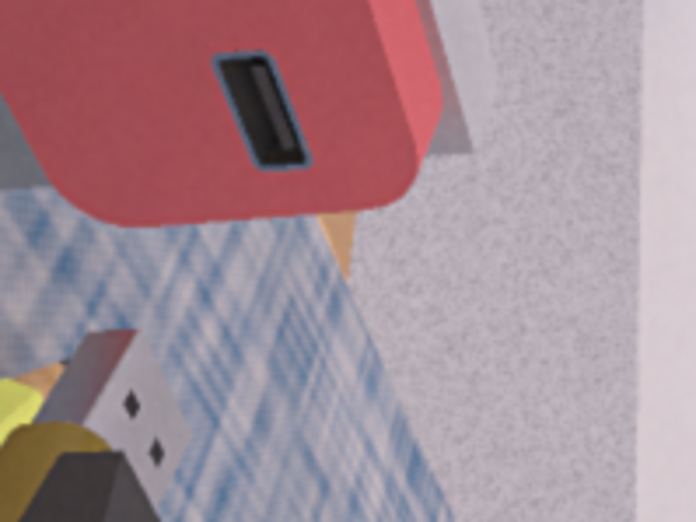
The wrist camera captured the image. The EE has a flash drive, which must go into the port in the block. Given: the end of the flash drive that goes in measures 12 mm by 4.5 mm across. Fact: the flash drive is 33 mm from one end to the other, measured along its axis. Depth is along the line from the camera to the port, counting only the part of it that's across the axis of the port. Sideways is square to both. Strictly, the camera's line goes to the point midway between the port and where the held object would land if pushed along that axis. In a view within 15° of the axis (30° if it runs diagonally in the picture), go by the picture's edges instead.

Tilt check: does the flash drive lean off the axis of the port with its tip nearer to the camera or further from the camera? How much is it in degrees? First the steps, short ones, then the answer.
Tip at (142, 383)
10 mm back along its center line: (95, 468)
If it were straight, that would be at (95, 468)
The difference has a component of 0.0 px nearer to the camera
At about 8.54 px/mm, that's 0.0 / 8.54 = 0.0 mm
Its tail end leans asin(0.0 / 10) = 0° that way
Final answer: 0 degrees
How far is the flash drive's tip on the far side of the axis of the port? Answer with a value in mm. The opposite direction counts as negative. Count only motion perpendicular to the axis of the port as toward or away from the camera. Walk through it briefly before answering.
Tip at (142, 383), port at (263, 113)
Gap along the axis ≈ 39.5 mm
Pushed straight in, it lands at (278, 137)
Its miss has a component of 14.1 px further from the camera
Scale that way ≈ 7.71 px/mm
Offset = 14.1 / 7.71 = 1.8 mm
Final answer: +1.8
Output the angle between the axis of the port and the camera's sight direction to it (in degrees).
36
